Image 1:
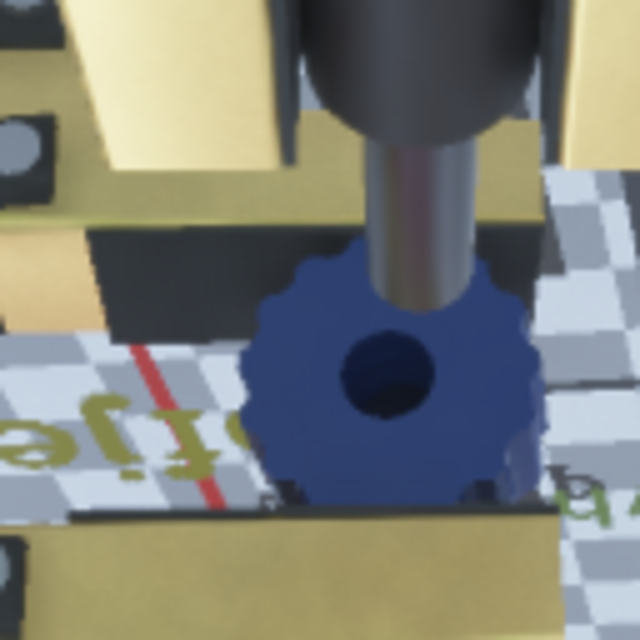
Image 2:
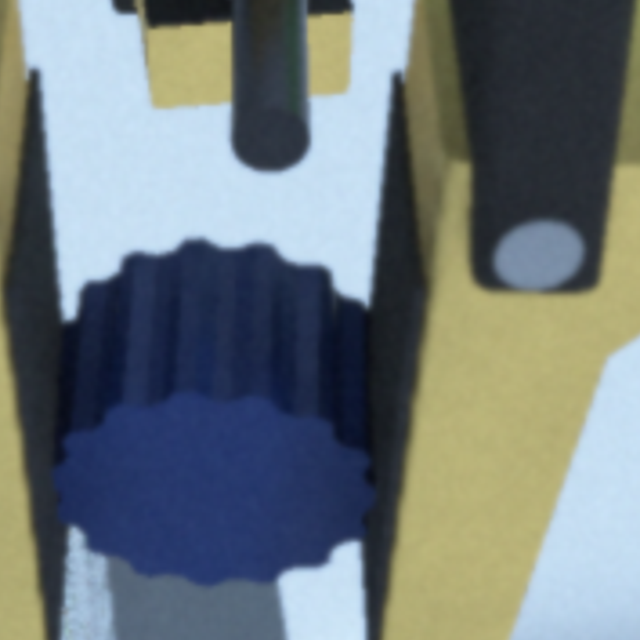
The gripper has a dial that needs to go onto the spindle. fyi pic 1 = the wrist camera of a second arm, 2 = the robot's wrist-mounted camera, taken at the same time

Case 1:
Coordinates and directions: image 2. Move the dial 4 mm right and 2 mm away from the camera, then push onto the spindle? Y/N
No. Swing the dial's back end 5° toward the camera, pivoting on its leading end. Then make that move, and guide it straight on.
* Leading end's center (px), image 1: x=387, y=374
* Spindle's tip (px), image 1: x=419, y=263
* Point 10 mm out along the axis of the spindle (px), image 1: x=419, y=329
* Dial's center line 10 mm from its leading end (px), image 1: x=400, y=422
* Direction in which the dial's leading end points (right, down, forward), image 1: [-0.09, -0.49, -0.87]
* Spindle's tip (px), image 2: x=270, y=140
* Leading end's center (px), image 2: x=220, y=349
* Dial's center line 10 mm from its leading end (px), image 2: x=214, y=460
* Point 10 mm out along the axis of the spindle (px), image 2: x=271, y=221
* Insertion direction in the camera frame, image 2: [0.01, -0.80, 0.60]
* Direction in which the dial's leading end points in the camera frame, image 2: [0.04, -0.85, 0.53]
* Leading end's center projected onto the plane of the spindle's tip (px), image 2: x=224, y=116
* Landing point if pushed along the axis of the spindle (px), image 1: x=382, y=210
